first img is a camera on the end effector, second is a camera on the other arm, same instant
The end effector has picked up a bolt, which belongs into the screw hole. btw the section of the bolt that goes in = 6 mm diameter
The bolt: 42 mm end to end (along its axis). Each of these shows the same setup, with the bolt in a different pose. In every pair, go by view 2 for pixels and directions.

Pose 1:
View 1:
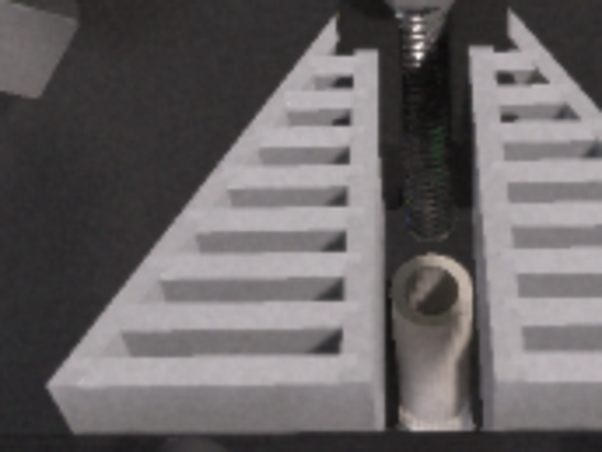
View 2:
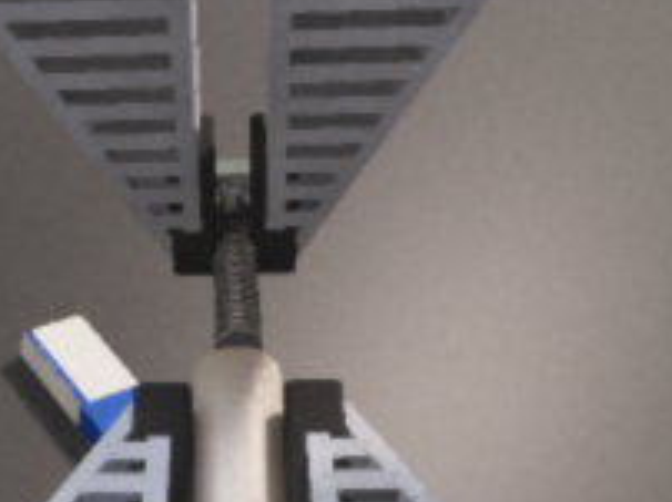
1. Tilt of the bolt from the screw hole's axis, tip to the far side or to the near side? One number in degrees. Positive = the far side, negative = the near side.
-8
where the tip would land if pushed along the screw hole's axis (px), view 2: [239, 399]
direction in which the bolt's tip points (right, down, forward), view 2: [-0.02, 0.62, -0.79]

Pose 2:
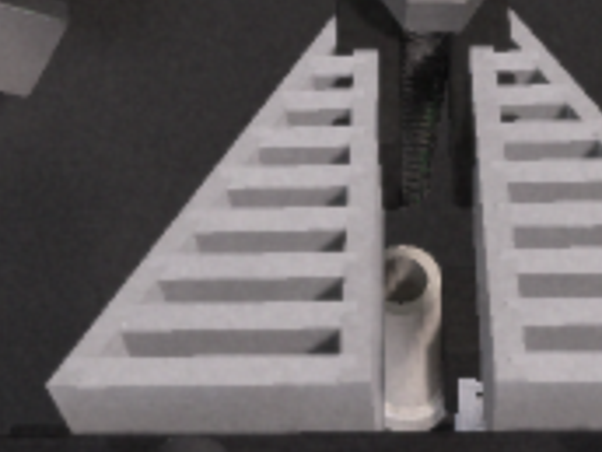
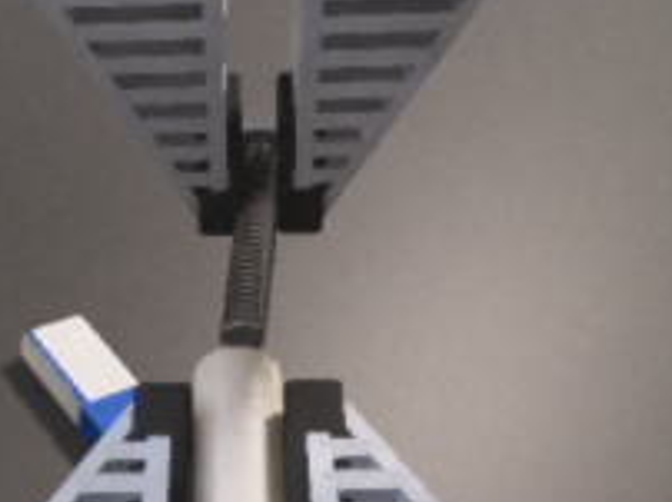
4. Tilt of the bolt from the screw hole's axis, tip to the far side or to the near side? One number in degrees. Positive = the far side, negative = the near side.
3
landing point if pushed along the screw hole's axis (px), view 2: [244, 409]
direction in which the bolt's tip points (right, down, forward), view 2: [-0.12, 0.76, -0.64]
